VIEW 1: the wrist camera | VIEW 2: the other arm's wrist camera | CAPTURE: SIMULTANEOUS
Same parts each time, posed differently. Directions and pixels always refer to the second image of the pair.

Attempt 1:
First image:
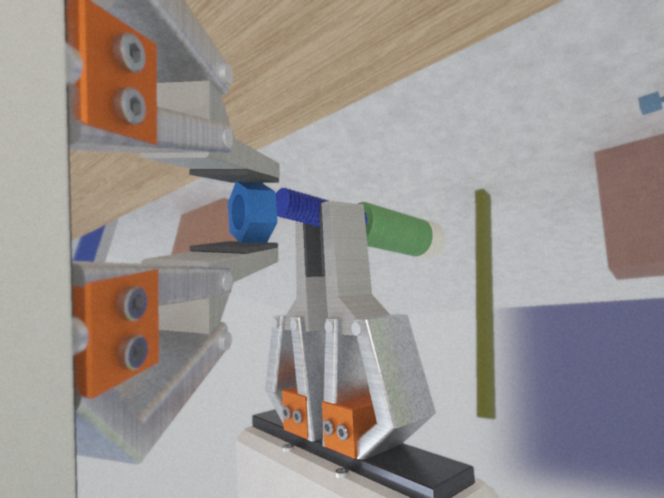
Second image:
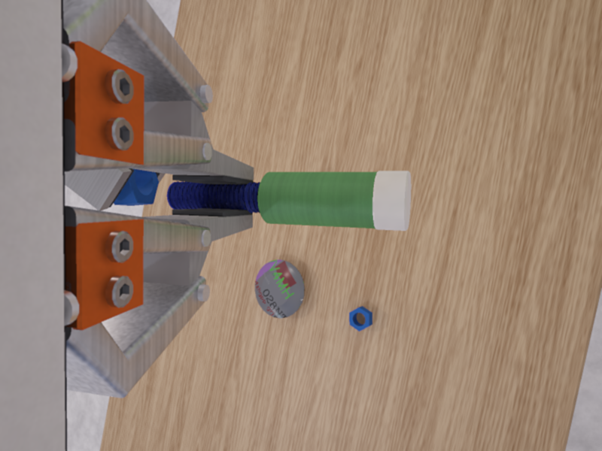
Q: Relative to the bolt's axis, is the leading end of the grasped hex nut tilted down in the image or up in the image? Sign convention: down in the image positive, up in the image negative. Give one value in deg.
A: -5.8
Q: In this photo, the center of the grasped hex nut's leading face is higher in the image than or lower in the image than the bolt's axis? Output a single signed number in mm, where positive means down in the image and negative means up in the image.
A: -6.4
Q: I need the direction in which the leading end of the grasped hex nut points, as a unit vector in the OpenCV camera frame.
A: [0.98, -0.07, -0.18]

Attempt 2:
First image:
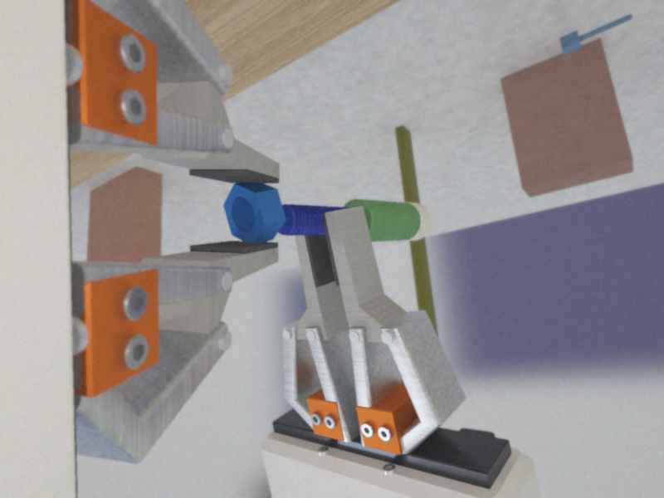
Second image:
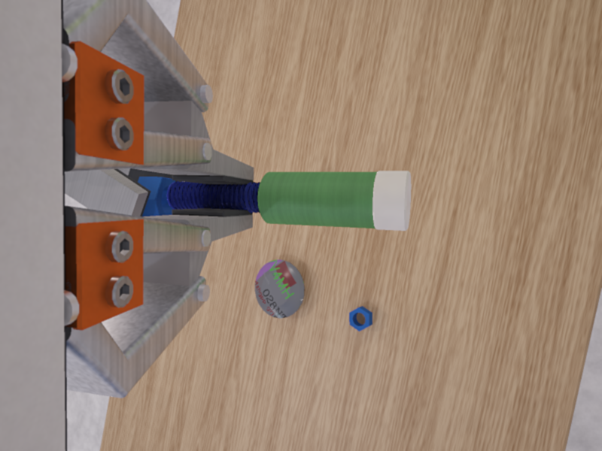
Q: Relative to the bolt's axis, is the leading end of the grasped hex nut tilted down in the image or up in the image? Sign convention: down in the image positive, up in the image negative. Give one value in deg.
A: -0.4
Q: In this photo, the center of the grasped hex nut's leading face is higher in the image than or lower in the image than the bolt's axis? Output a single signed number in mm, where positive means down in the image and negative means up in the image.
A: 2.1
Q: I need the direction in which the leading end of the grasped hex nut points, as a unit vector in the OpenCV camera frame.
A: [0.99, 0.03, -0.15]

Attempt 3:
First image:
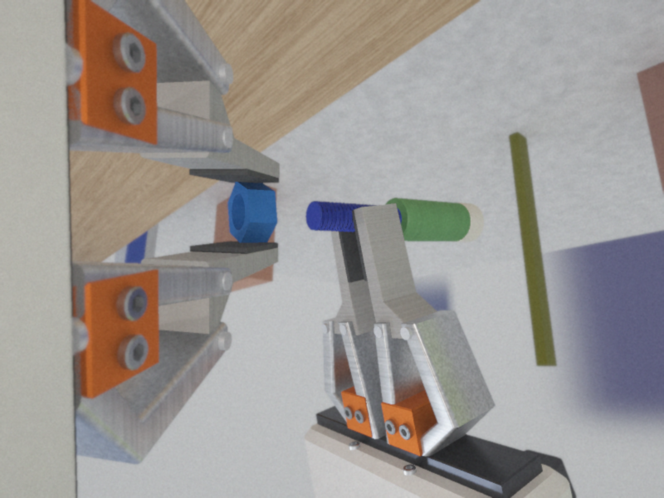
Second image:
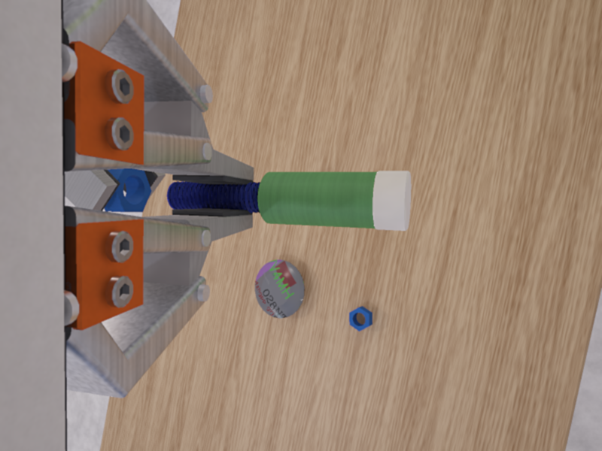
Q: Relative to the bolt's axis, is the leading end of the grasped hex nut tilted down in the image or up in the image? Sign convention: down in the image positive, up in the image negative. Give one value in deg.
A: 0.0
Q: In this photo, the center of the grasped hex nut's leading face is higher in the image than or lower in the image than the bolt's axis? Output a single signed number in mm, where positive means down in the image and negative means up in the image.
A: -2.2
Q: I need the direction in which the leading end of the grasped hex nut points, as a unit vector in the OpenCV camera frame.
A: [0.95, 0.04, -0.32]

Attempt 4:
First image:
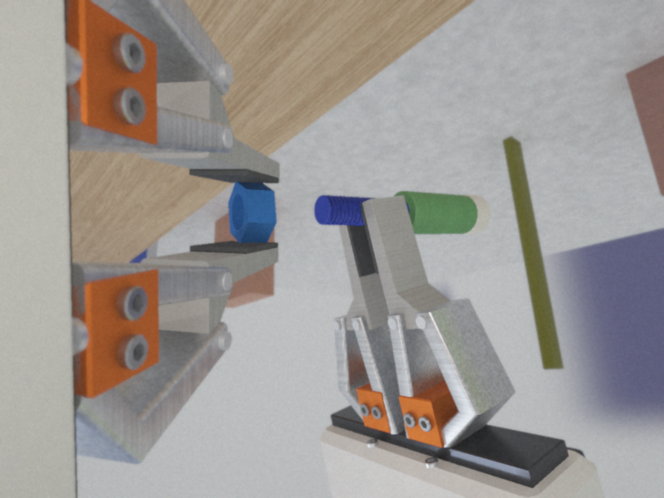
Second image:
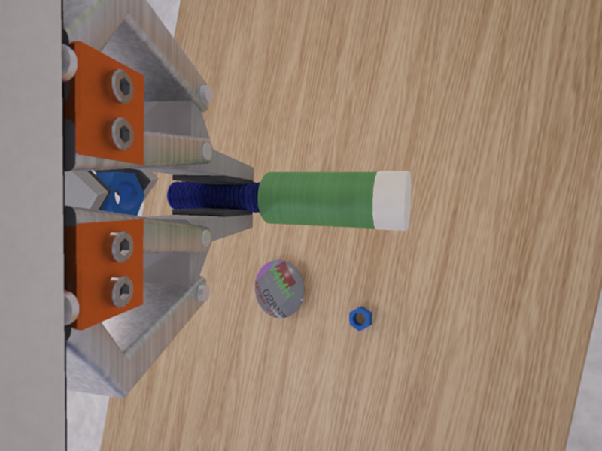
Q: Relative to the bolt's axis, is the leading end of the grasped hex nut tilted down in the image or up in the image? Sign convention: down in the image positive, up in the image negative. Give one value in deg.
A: -1.8
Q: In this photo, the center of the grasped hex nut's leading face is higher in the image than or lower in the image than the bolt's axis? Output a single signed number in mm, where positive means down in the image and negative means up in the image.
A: 0.3
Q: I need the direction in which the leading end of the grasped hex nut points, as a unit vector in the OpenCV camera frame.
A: [0.94, 0.01, -0.34]

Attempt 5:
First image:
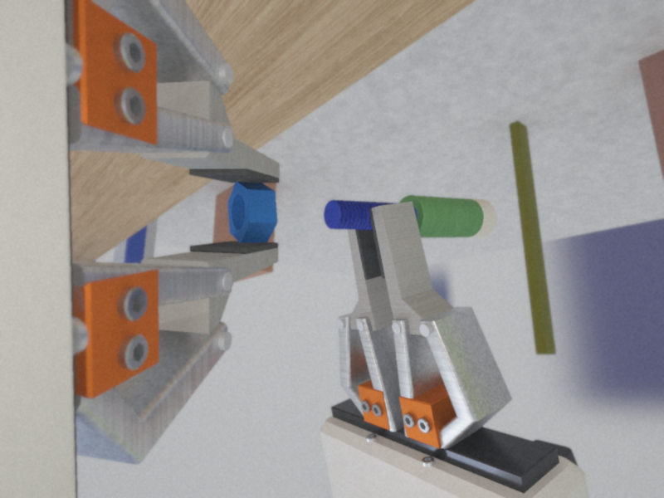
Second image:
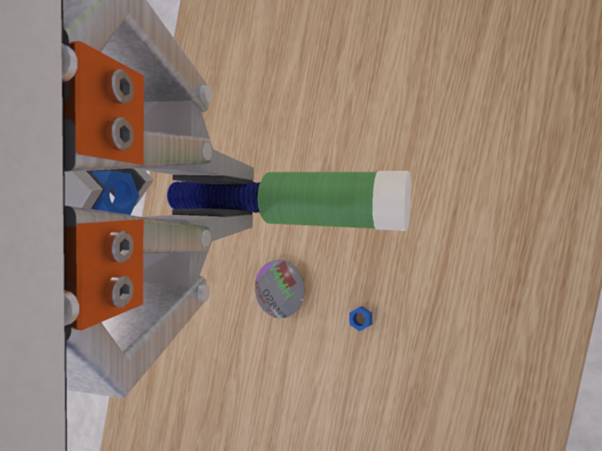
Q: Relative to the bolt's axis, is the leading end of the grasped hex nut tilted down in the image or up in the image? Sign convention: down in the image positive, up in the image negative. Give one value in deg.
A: 0.0
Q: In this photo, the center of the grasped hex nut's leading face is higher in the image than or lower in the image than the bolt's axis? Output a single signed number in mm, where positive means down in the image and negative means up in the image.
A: 0.0
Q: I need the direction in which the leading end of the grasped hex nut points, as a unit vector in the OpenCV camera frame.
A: [0.94, 0.04, -0.33]

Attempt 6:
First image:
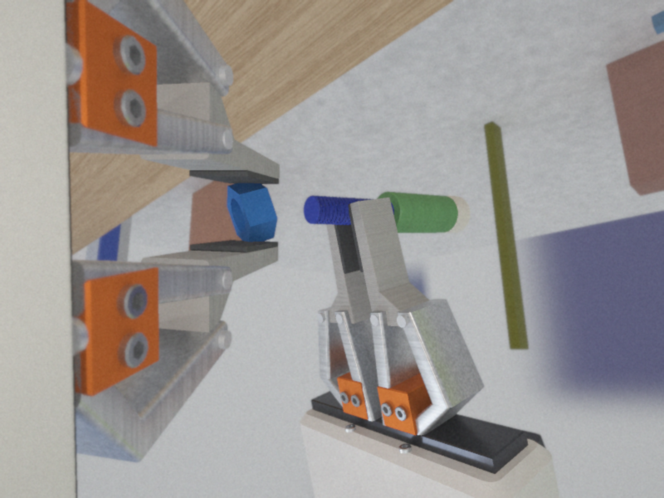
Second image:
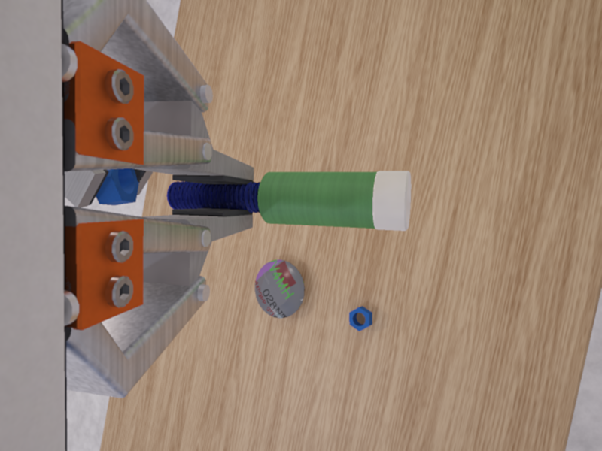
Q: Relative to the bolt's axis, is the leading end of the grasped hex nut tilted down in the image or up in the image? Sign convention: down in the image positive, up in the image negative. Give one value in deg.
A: -9.5
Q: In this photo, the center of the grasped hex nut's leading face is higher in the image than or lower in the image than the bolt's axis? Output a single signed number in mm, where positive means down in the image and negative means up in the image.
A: -6.6
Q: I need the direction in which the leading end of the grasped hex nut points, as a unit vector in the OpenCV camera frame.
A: [0.99, -0.14, -0.08]
